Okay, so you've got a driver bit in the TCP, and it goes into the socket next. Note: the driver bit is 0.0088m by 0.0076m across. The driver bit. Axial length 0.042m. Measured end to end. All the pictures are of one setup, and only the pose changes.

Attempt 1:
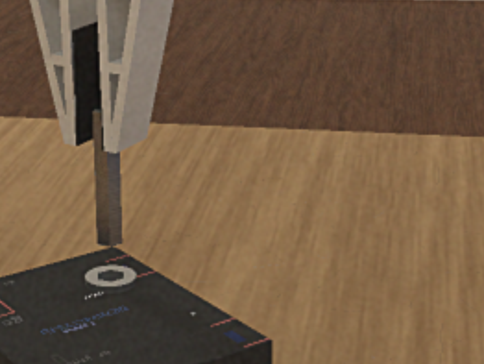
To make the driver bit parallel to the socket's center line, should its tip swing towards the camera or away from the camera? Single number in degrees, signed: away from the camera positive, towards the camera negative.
0
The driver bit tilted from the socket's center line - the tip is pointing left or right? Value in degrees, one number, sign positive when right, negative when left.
0
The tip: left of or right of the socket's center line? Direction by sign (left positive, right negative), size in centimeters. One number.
0.01
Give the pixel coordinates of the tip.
(109, 242)
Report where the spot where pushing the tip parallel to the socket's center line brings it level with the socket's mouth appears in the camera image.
(110, 275)
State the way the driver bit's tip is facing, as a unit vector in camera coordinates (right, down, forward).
[0.03, 0.98, 0.18]

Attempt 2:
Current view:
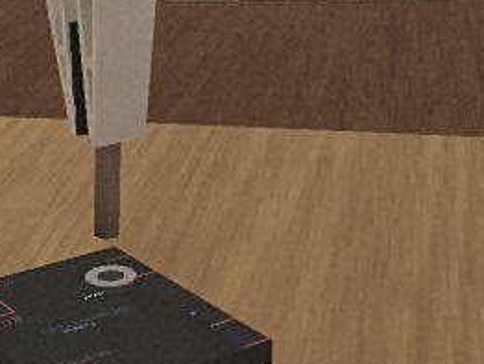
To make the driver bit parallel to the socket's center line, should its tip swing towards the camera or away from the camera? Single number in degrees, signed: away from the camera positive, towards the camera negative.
0
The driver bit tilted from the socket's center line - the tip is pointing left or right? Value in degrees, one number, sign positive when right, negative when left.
-2
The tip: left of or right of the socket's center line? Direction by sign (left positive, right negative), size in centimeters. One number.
0.09
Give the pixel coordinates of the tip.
(106, 234)
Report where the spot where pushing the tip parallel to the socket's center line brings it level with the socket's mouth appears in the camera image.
(107, 270)
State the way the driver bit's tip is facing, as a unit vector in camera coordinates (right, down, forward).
[-0.02, 0.98, 0.18]

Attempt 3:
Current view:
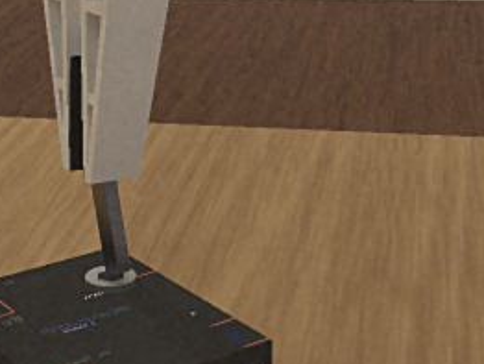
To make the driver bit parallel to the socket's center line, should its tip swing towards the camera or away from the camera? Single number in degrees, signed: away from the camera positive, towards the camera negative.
0
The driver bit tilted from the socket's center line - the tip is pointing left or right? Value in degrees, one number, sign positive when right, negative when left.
7
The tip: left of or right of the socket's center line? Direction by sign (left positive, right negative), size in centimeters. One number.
-0.24
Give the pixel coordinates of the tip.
(118, 270)
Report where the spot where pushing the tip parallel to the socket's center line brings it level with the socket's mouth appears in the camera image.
(118, 276)
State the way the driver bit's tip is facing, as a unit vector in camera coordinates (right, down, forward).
[0.15, 0.97, 0.18]

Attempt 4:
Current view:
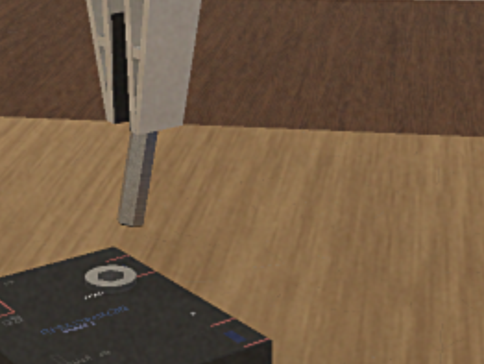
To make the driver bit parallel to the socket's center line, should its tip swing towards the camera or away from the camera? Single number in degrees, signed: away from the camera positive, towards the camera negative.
9
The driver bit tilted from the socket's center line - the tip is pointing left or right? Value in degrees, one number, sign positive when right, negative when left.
-10
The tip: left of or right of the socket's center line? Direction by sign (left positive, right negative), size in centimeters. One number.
-0.62
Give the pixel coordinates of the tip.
(129, 224)
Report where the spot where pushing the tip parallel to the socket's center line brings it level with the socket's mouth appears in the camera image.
(130, 259)
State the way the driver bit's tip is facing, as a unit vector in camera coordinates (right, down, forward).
[-0.15, 0.99, 0.01]

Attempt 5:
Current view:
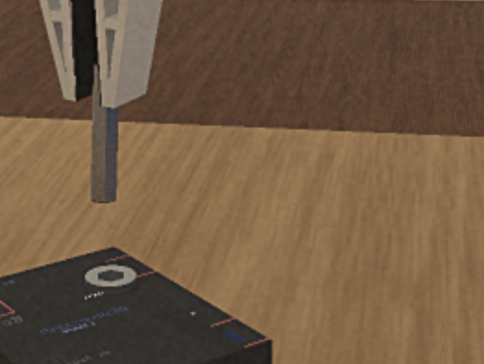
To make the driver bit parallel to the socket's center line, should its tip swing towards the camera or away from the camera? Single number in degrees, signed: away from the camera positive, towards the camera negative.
4
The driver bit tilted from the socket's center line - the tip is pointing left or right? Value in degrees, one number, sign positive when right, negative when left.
-3
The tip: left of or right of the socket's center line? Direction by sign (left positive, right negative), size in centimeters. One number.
0.16
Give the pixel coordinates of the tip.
(103, 199)
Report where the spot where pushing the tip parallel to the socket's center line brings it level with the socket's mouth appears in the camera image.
(105, 273)
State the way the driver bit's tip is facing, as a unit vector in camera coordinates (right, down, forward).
[-0.03, 0.99, 0.11]

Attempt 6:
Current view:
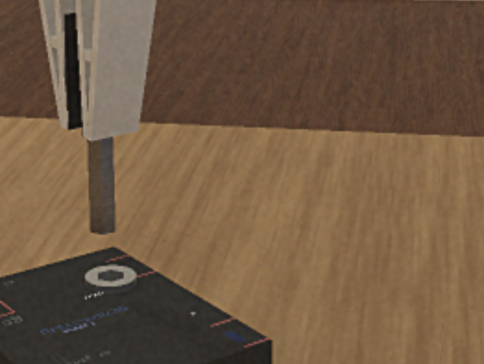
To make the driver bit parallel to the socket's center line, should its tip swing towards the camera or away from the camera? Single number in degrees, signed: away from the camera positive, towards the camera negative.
0
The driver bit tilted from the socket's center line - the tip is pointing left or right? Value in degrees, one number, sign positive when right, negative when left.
0
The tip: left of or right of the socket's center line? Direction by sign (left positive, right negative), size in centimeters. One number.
0.19
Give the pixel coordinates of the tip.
(103, 230)
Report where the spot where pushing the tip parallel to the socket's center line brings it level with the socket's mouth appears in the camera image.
(104, 277)
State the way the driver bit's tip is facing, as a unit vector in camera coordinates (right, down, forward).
[0.02, 0.98, 0.18]

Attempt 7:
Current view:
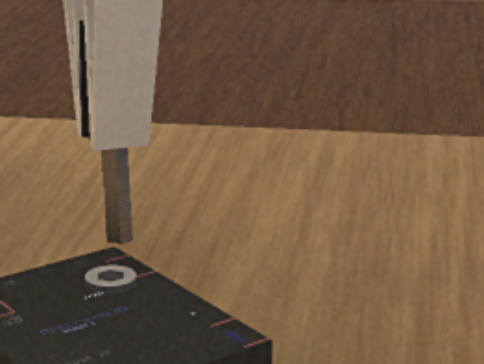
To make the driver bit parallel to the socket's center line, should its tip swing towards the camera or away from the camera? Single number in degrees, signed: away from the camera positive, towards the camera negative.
-3
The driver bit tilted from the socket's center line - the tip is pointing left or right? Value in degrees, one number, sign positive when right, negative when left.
2
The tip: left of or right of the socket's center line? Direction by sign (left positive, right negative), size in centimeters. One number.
-0.29
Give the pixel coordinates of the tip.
(119, 239)
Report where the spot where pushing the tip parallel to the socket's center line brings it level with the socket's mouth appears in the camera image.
(120, 282)
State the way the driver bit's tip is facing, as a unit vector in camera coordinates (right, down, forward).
[0.05, 0.97, 0.23]

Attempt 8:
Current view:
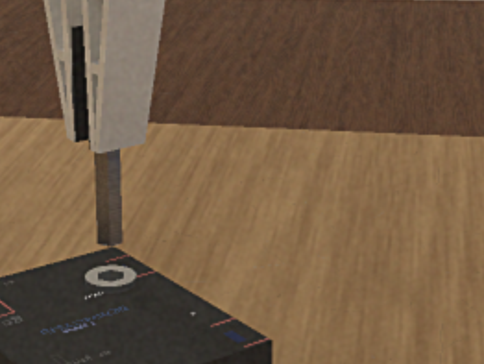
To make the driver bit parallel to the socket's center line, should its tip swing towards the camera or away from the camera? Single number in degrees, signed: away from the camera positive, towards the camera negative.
0
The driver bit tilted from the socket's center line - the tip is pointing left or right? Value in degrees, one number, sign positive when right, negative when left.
0
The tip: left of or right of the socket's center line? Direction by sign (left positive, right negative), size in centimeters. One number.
0.00
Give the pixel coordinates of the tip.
(109, 241)
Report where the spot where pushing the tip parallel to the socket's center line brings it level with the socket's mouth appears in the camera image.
(110, 275)
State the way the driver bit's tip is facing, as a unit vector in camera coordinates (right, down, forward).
[0.02, 0.98, 0.18]
